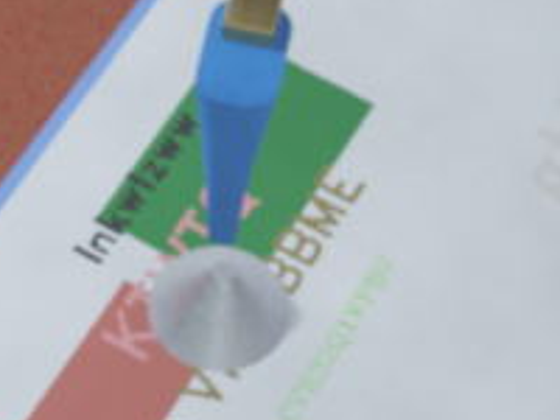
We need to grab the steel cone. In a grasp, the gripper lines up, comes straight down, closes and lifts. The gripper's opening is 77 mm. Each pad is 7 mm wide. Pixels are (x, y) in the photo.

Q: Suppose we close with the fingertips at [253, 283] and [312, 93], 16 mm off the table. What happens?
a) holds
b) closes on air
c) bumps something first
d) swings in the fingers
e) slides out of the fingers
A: c
